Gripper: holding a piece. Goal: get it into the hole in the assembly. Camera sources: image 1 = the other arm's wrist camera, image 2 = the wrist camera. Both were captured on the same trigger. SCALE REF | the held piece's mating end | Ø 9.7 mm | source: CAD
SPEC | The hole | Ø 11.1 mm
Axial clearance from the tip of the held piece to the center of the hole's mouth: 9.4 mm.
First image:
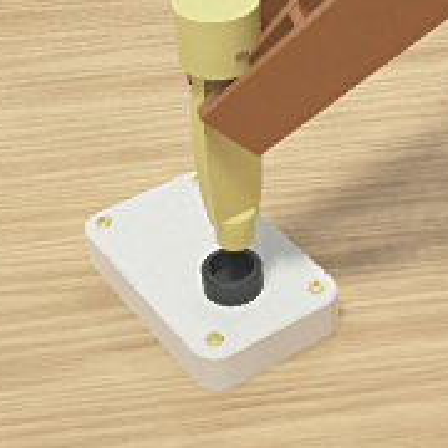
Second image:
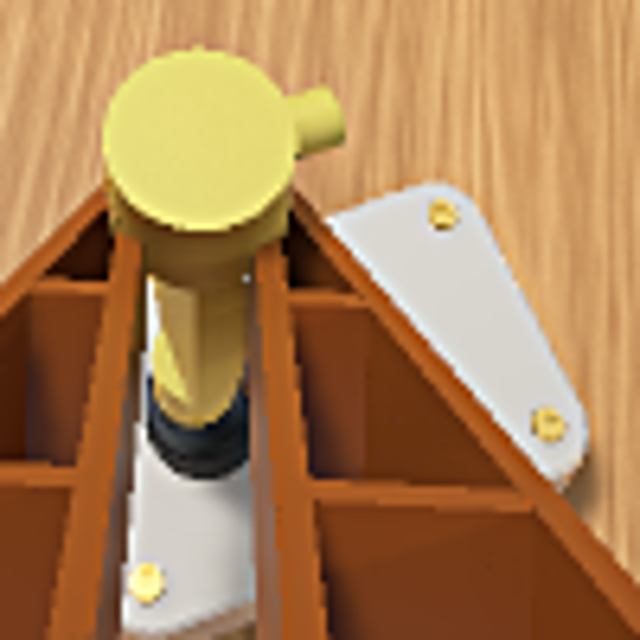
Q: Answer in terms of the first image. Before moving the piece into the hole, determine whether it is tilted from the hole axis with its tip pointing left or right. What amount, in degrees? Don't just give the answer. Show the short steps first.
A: Tip at (235, 238)
50 mm back along its center line: (220, 53)
If it were straight, that would be at (219, 53)
The difference has a component of 0.6 px right
At about 4.89 px/mm, that's 0.6 / 4.89 = 0.1 mm
Its back end leans asin(0.1 / 50) = 0° that way
Final answer: 0°
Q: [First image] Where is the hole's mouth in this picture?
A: (231, 265)
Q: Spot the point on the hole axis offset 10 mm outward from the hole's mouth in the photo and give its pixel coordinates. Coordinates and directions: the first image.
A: (228, 233)
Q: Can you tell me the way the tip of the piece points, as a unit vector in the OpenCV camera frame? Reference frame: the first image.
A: [0.01, 0.78, 0.62]
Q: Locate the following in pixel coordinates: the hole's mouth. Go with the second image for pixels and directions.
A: (204, 399)
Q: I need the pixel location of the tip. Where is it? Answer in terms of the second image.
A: (193, 383)
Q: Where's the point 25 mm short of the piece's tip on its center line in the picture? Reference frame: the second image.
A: (195, 299)
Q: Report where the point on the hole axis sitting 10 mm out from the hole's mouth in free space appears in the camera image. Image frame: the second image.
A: (205, 369)
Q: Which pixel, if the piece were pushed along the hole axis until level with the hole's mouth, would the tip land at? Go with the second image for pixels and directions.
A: (192, 411)
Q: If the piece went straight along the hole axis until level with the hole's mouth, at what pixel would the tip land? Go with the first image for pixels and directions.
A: (238, 268)
